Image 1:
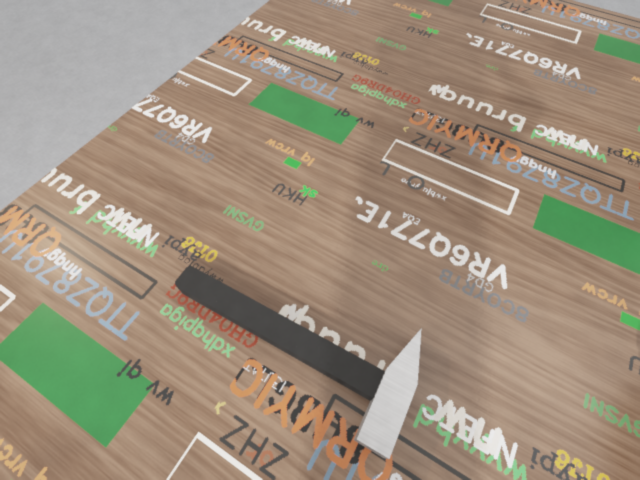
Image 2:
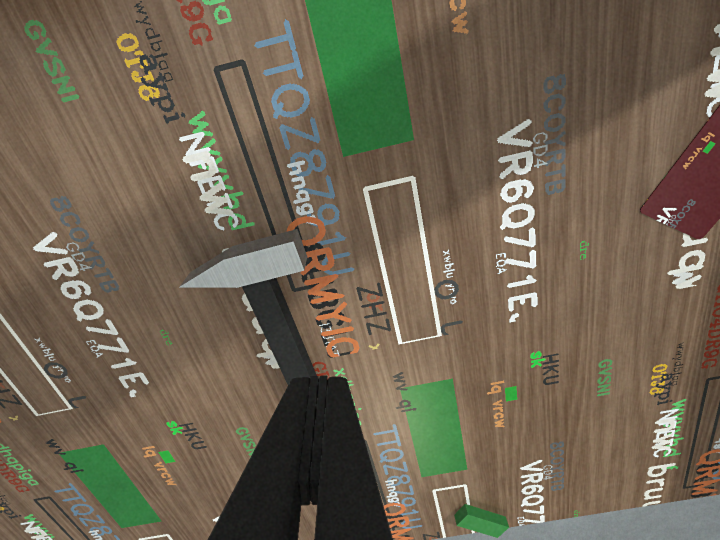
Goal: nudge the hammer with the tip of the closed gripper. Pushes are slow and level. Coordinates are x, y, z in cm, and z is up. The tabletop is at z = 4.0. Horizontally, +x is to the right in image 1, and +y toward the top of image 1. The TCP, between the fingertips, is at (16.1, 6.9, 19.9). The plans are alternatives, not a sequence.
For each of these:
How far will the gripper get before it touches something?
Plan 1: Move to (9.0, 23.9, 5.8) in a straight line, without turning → All the way
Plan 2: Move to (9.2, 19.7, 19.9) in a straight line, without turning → All the way
